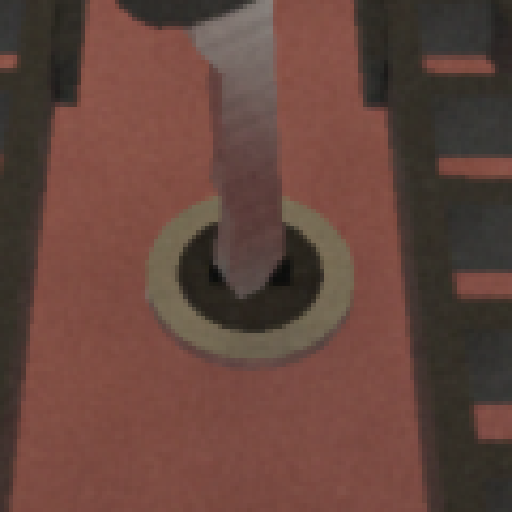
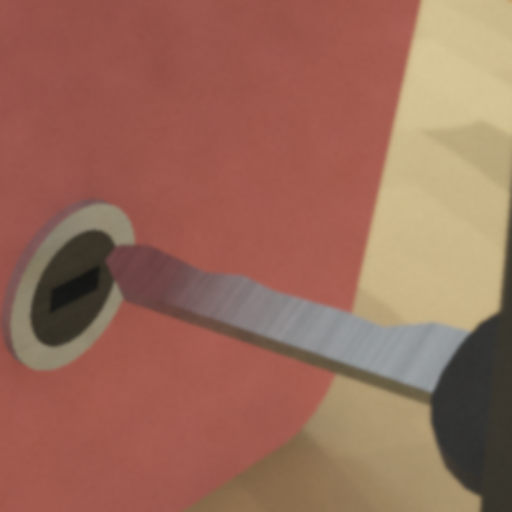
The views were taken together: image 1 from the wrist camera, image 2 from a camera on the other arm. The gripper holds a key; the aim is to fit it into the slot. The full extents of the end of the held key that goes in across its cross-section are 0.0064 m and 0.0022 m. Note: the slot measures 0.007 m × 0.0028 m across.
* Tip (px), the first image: (244, 283)
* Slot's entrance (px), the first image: (250, 271)
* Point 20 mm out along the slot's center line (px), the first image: (253, 93)
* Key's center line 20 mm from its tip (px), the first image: (233, 121)
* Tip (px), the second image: (114, 259)
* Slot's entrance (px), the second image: (74, 289)
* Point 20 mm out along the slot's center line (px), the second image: (242, 375)
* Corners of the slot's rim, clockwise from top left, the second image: (50, 289), (100, 264), (97, 288), (48, 314)
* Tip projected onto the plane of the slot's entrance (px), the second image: (82, 244)
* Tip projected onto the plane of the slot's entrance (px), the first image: (243, 317)
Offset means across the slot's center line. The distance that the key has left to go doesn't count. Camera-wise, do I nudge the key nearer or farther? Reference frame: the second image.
farther
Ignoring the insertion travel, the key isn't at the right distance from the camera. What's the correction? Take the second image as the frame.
Move it farther from the camera.
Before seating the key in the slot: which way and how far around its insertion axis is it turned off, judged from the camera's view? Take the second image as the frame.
counterclockwise 28.0°
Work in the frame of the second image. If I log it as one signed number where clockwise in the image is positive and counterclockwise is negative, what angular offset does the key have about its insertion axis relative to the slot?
-28.0°
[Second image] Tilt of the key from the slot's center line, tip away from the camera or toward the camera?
Away
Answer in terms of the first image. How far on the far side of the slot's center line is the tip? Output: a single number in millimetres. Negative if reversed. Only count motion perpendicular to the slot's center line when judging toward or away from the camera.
-4.8
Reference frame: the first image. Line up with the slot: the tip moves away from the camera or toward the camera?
Away
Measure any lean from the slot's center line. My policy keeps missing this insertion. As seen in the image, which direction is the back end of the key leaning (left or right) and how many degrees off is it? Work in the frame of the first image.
Left, 2.8 degrees
